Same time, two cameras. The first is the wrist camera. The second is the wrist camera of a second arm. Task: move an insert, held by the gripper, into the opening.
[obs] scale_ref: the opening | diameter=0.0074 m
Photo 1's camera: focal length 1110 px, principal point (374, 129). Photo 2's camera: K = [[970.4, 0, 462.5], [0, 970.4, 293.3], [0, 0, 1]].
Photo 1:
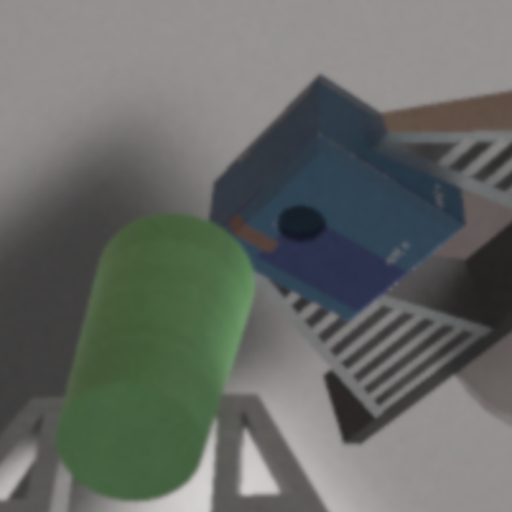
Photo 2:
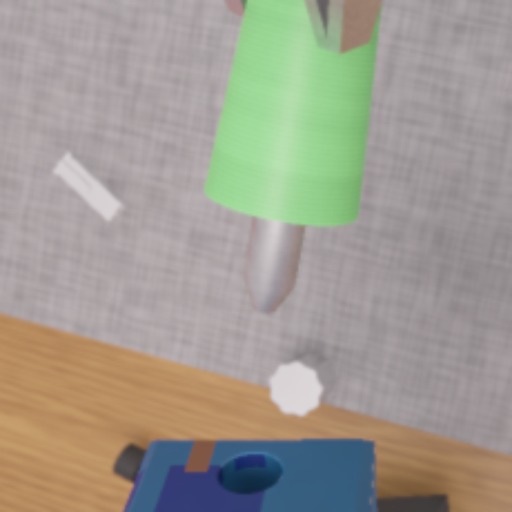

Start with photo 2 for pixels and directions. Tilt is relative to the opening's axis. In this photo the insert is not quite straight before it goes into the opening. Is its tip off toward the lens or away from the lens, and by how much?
Toward the lens, 8.2°

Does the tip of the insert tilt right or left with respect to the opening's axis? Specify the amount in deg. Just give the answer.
left, 13.2 deg

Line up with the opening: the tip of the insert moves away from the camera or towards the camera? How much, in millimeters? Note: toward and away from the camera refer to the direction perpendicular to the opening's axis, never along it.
towards, 17.4 mm

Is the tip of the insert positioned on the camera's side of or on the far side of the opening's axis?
far side

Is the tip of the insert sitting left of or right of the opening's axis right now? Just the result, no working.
right

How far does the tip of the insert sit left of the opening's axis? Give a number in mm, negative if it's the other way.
-3.4
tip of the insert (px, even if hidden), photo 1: (192, 226)
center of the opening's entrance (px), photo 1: (300, 224)
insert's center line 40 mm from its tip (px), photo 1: (137, 418)
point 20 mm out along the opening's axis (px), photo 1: (297, 328)
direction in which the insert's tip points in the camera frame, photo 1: [-0.02, -0.40, 0.92]
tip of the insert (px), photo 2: (264, 309)
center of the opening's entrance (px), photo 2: (250, 472)
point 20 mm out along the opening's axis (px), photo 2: (235, 324)
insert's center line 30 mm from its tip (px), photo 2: (304, 73)
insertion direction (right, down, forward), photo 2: [-0.03, 0.88, 0.48]
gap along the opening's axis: 11.8 mm
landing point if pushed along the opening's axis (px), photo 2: (270, 386)
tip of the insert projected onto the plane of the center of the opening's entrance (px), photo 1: (200, 167)
